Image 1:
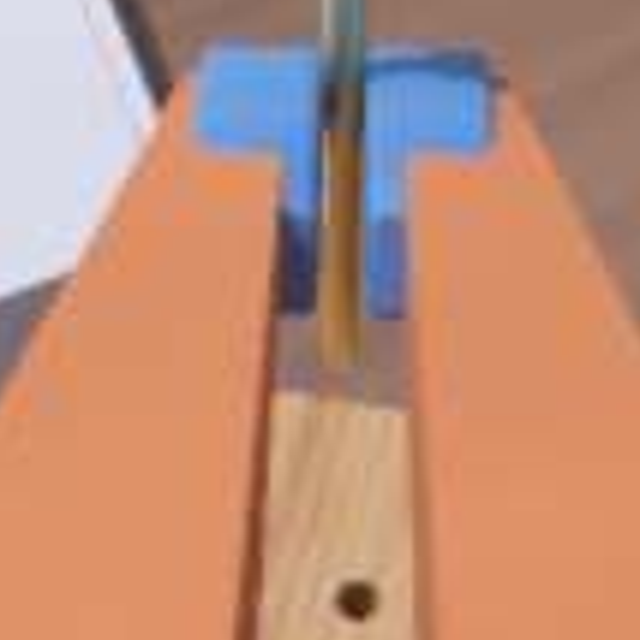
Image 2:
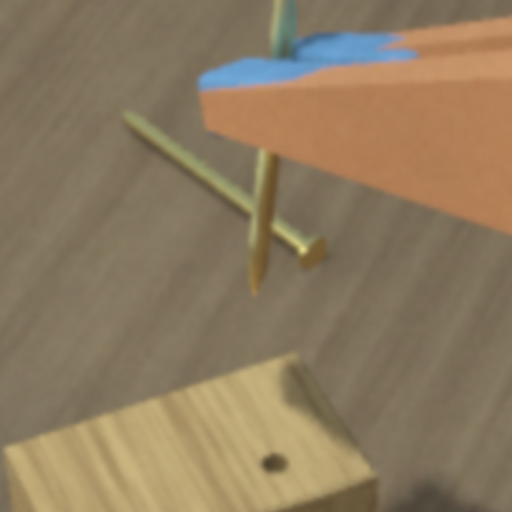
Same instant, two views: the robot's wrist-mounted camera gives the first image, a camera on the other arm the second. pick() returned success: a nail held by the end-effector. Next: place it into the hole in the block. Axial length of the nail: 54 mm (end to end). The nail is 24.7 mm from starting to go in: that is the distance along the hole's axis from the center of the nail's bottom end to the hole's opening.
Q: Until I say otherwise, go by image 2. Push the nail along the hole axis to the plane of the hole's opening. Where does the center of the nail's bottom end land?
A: (257, 432)

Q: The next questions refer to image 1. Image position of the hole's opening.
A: (358, 600)

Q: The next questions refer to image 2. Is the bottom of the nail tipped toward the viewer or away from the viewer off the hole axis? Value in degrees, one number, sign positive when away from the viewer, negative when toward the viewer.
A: -5.8

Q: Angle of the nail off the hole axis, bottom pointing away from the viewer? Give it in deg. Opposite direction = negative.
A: -5.8

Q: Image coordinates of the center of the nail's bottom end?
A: (254, 294)

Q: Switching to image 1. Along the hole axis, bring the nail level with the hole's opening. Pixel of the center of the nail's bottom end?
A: (381, 532)

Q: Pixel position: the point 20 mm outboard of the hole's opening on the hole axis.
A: (323, 474)

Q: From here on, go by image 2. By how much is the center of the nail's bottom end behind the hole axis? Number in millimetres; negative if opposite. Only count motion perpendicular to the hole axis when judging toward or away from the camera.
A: 6

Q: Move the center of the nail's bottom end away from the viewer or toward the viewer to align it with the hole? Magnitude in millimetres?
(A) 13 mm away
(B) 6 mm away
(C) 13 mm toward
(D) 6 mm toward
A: D

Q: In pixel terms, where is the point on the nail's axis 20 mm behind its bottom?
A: (269, 158)

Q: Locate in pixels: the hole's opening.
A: (274, 463)

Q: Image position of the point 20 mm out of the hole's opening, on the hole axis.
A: (273, 353)

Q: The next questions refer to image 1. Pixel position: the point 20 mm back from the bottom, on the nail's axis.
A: (343, 206)

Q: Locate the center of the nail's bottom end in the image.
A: (340, 371)

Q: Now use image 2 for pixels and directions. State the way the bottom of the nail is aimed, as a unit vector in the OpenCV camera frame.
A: [-0.02, 0.70, 0.72]
